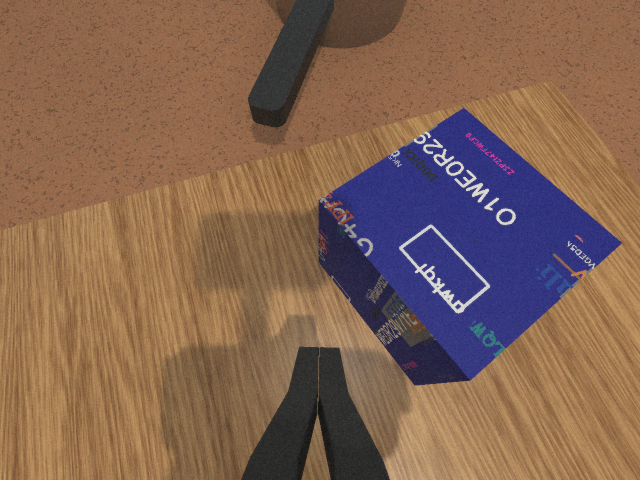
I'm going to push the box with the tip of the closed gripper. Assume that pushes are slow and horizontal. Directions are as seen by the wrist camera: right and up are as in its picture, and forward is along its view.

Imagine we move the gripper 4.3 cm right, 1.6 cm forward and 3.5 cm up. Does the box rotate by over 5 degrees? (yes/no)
no

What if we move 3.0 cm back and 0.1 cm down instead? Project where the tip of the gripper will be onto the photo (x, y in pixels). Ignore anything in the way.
[318, 394]

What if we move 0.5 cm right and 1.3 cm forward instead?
[331, 347]

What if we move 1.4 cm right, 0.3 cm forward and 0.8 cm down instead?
[353, 376]

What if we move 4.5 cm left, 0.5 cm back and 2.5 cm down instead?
[198, 430]

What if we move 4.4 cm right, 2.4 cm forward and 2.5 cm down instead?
[417, 395]

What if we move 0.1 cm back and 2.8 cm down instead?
[318, 431]

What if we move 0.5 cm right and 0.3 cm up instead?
[330, 351]
